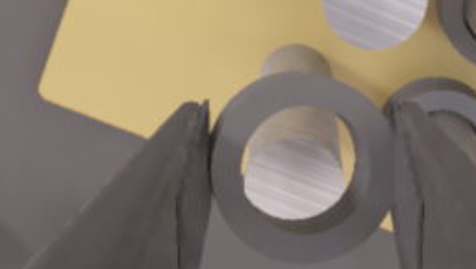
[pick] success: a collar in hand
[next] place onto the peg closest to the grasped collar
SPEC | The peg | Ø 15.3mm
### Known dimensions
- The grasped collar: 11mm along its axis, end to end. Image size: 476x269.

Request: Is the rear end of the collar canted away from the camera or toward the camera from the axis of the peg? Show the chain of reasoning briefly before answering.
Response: Leading end at (294, 159)
10 mm back along its center line: (305, 169)
If it were straight, that would be at (294, 183)
The difference has a component of 13.8 px toward the camera
At about 7.1 px/mm, that's 13.8 / 7.1 = 1.9 mm
Its rear end leans asin(1.9 / 10) = 11° that way, so its leading end points away from the camera
=> Toward
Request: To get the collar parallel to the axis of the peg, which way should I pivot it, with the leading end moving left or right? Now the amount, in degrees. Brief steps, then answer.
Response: Leading end at (294, 159)
10 mm back along its center line: (305, 169)
If it were straight, that would be at (294, 183)
The difference has a component of 10.6 px right
At about 7.53 px/mm, that's 10.6 / 7.53 = 1.4 mm
Its rear end leans asin(1.4 / 10) = 8° that way, so its leading end points left
=> Right, 8 degrees
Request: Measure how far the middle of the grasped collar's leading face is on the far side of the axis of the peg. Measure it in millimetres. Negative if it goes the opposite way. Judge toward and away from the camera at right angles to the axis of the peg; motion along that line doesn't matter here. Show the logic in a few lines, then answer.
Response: Leading end at (294, 159), peg at (294, 186)
Gap along the axis ≈ 10.7 mm
Pushed straight on, it lands at (295, 136)
Its miss has a component of 50.0 px toward the camera
Scale that way ≈ 6.25 px/mm
Offset = 50.0 / 6.25 = 8.0 mm
=> -8.0
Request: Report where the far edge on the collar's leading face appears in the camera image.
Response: (296, 246)
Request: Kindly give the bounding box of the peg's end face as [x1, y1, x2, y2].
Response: [244, 138, 344, 232]
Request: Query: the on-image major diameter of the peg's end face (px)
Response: 100 px
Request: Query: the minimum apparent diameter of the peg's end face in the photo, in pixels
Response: 94 px
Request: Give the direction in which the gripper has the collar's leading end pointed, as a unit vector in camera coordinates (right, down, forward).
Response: [-0.14, -0.10, 0.98]
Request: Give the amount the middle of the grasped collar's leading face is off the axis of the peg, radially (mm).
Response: 8.0 mm
